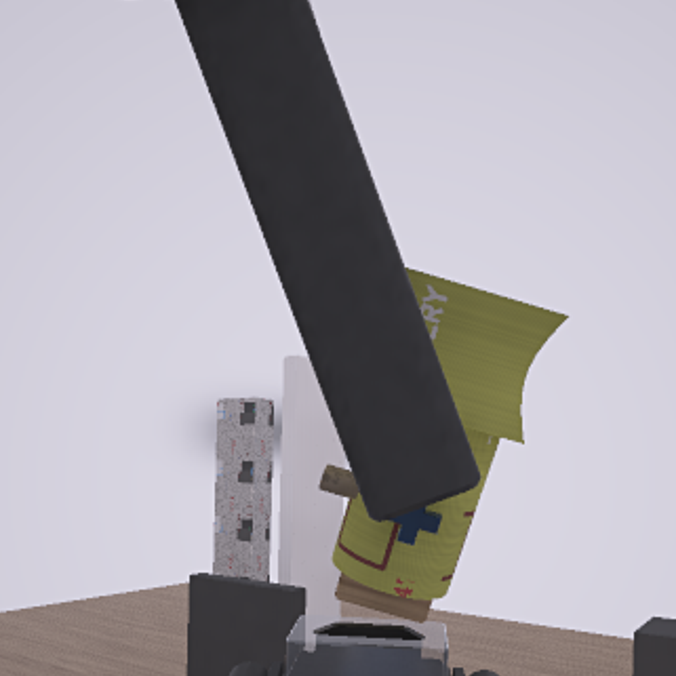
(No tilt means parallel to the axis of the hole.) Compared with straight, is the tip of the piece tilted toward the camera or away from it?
The tip is tilted 11° away from the camera.

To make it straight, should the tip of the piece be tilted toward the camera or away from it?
The tip should be tilted 11° toward the camera.

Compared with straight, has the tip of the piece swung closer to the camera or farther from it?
farther

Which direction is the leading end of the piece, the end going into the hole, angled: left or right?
left

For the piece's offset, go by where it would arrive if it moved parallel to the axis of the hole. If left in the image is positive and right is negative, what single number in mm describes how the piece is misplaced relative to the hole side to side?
-1.9 mm
